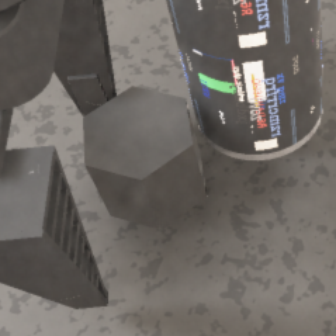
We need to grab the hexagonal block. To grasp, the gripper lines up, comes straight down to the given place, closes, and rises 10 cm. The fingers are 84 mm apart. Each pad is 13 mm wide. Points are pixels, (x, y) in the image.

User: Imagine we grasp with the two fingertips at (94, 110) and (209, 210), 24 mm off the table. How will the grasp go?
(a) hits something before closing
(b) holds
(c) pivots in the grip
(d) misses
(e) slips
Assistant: b
